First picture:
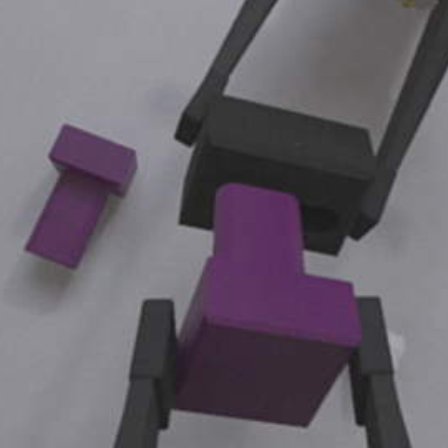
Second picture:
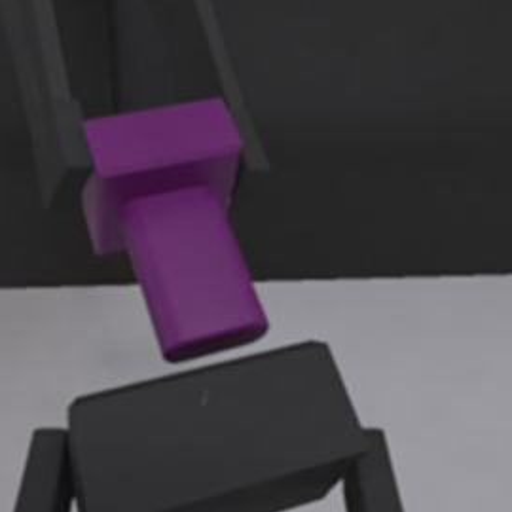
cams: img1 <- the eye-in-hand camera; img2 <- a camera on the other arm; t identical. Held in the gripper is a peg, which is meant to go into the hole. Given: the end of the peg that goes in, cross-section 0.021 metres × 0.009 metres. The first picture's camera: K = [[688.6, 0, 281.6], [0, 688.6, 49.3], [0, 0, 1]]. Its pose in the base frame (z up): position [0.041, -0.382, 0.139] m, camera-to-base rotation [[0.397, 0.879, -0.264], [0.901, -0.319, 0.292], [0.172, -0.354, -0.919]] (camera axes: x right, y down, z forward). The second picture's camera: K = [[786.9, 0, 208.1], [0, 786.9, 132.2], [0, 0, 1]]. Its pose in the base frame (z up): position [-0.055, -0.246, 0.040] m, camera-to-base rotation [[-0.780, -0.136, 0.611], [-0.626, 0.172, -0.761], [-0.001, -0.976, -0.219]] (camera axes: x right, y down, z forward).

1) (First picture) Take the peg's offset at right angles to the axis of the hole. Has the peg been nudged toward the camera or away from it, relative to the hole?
Toward it
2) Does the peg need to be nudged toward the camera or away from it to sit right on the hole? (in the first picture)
Away from it
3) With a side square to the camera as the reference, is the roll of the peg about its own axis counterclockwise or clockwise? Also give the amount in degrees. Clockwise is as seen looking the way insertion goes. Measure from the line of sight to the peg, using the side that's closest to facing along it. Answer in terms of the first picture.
clockwise, 18°
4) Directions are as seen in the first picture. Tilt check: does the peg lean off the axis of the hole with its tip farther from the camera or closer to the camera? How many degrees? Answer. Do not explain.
closer, 3°
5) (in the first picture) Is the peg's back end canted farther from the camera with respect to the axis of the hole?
yes
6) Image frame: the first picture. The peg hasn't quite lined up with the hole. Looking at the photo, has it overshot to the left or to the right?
It has overshot to the left.
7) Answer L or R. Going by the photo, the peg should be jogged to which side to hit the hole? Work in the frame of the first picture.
R
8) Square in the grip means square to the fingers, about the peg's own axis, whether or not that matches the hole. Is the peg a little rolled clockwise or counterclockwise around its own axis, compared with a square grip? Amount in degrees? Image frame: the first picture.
clockwise, 17°
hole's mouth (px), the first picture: (299, 219)
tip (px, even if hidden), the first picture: (257, 200)
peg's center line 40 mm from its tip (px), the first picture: (260, 347)
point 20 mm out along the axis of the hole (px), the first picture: (303, 278)
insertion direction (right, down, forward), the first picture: [-0.03, -0.49, 0.87]
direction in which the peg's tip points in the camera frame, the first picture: [-0.04, -0.53, 0.84]
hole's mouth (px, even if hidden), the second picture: (149, 412)
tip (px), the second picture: (217, 344)
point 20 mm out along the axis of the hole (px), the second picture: (124, 313)
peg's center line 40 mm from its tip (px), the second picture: (156, 175)
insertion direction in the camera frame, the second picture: [0.29, 0.77, -0.57]
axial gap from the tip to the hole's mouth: 6.2 mm
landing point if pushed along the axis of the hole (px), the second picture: (228, 376)
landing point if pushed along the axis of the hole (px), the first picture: (257, 183)
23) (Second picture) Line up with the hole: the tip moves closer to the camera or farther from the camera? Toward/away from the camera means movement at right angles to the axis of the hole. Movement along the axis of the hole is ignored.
farther
